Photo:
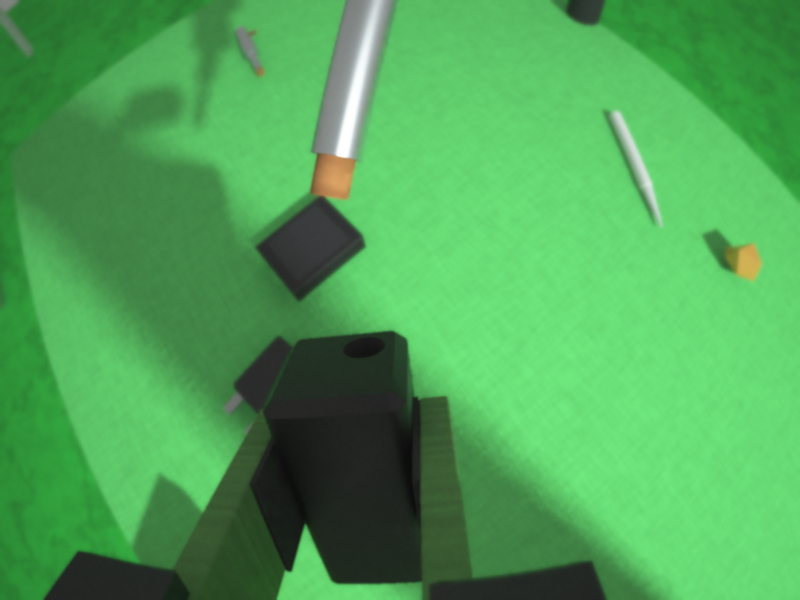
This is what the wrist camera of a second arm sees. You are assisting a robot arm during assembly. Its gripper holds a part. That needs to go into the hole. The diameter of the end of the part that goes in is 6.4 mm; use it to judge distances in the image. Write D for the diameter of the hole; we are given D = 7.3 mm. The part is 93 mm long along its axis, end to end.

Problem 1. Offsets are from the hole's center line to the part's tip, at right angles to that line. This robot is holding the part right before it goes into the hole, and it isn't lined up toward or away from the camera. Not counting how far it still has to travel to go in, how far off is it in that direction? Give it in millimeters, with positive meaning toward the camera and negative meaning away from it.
-5.1 mm

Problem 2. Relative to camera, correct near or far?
Near

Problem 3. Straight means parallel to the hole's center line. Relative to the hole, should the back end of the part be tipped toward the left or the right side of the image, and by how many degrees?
Toward the left side, 20 degrees

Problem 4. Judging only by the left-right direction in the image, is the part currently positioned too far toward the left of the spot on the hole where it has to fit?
Yes

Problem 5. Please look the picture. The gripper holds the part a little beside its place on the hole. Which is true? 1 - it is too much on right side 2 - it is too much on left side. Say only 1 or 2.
2

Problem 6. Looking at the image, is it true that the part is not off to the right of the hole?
Yes

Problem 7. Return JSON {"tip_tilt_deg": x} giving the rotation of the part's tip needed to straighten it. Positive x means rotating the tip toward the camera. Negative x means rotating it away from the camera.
{"tip_tilt_deg": -6}

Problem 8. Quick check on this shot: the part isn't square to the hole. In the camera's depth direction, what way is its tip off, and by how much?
Toward the camera, 6°
